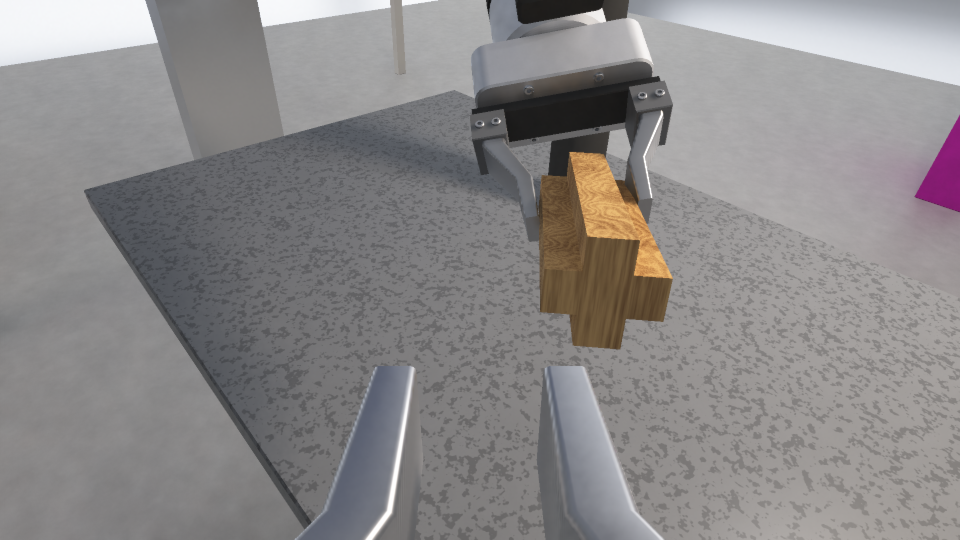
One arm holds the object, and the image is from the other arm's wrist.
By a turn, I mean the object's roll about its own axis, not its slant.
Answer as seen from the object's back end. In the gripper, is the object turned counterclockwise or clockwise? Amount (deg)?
12° counterclockwise

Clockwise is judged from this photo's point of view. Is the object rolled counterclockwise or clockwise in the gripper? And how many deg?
12° clockwise
